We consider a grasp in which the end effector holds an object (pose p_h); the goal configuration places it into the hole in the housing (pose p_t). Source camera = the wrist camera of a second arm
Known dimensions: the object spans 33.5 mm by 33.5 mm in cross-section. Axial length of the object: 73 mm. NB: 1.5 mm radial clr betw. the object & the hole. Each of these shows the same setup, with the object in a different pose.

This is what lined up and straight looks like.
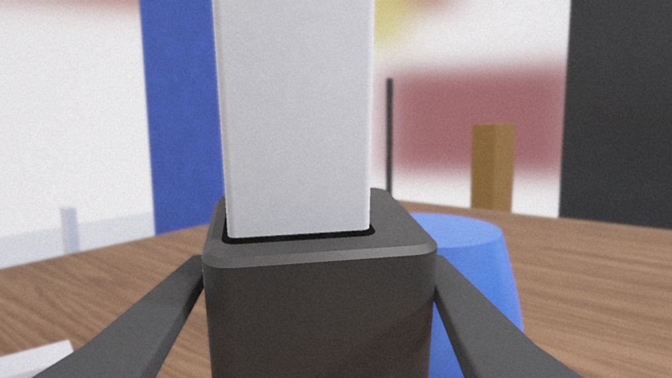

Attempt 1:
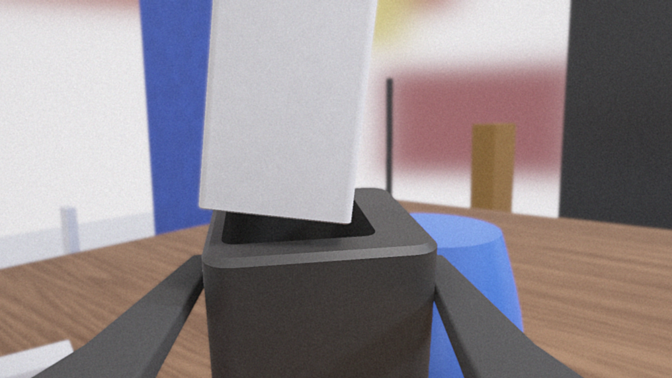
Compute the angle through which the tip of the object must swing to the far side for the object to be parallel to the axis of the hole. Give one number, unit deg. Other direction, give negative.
+7

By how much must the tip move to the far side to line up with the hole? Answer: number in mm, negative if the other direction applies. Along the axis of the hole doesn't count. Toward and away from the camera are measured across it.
+6.0
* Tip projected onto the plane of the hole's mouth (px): (282, 222)
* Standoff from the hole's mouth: 5.3 mm

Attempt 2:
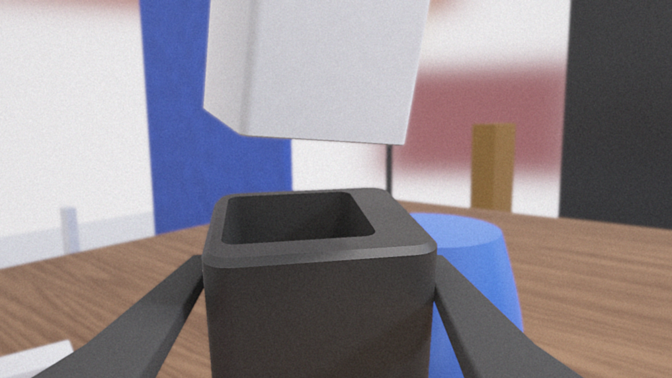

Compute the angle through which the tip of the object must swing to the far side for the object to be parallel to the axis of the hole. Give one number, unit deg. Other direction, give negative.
+1

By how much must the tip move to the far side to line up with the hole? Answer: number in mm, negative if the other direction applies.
+19.9
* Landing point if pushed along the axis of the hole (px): (300, 243)
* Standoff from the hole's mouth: 26.7 mm

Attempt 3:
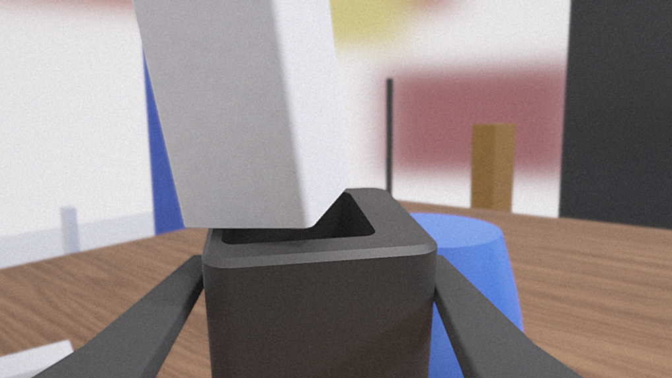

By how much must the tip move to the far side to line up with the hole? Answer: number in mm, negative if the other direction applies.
+1.7
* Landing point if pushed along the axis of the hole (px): (274, 216)
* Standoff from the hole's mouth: 3.7 mm

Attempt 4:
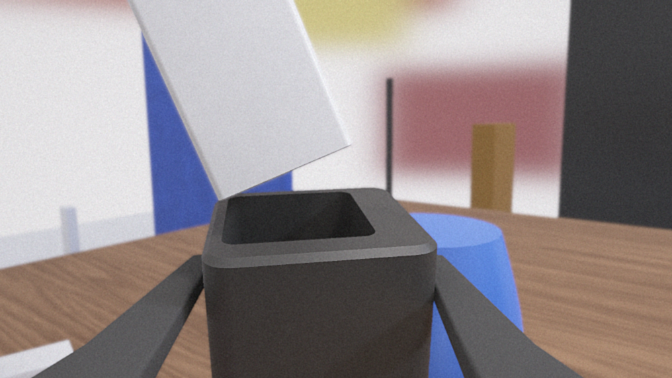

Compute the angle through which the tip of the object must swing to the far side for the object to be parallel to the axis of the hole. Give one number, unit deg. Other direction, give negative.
+11

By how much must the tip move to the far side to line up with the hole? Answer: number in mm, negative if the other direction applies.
-1.4
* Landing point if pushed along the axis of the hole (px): (287, 212)
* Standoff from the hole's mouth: 11.9 mm
